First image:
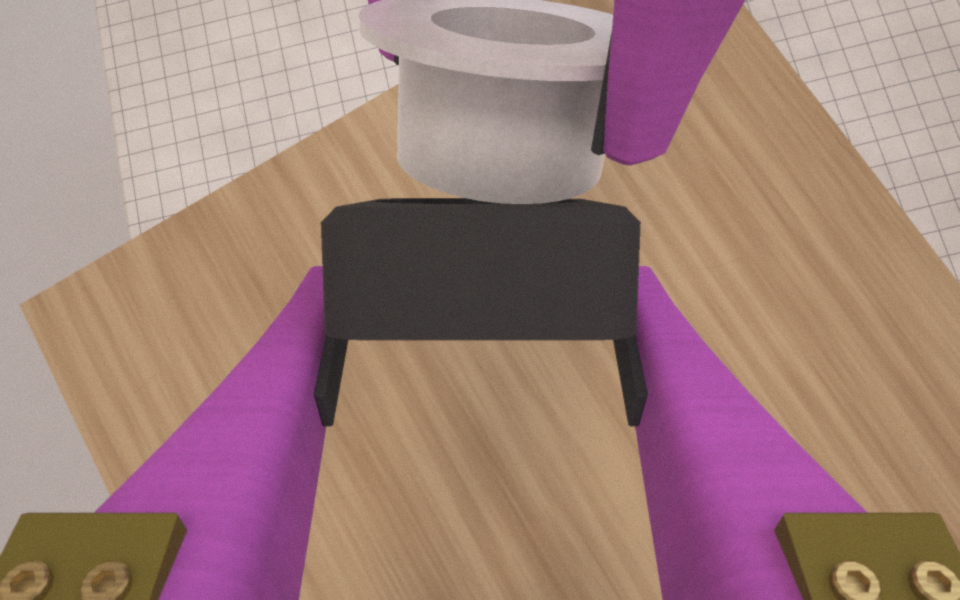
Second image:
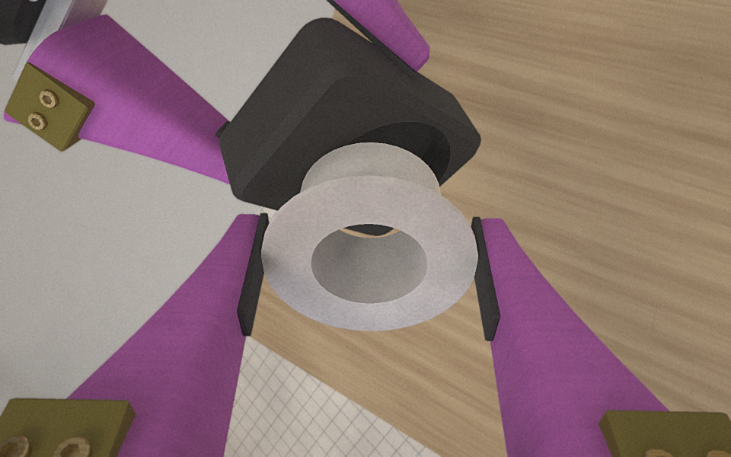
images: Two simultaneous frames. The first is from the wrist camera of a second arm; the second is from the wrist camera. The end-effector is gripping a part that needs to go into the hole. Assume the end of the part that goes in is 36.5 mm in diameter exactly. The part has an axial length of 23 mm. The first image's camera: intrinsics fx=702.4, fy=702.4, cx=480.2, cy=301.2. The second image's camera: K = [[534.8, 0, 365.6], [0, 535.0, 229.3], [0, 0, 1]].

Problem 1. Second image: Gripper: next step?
Tilt the part's rear end 16 degrees right and 18 degrees away from the camera, pivoting on its leading end. Move the part 6 mm right and 3 mm away from the camera. Then push it straight in.
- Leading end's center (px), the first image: (499,160)
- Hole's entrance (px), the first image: (477,200)
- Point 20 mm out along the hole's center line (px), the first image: (477,91)
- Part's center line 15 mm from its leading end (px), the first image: (508,75)
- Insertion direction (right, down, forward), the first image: [0.00, 0.99, 0.17]
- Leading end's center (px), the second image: (370,201)
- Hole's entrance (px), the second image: (385,176)
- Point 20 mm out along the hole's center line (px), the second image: (413,233)
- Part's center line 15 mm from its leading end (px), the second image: (369,241)
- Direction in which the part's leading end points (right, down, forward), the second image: [0.02, -0.69, 0.73]
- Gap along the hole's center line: 7 mm
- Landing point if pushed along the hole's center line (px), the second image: (361,180)
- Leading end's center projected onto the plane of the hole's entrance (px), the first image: (499,201)
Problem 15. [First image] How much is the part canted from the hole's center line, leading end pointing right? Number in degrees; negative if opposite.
-5
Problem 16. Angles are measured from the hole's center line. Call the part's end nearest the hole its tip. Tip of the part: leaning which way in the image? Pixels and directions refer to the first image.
Left
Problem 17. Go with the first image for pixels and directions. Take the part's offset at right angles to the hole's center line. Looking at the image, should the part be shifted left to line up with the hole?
Yes
